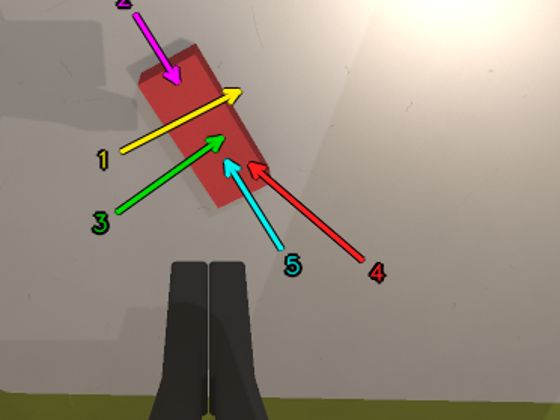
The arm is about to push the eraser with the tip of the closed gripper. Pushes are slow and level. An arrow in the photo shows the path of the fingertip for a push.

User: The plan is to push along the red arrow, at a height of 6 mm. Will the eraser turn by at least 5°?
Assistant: No
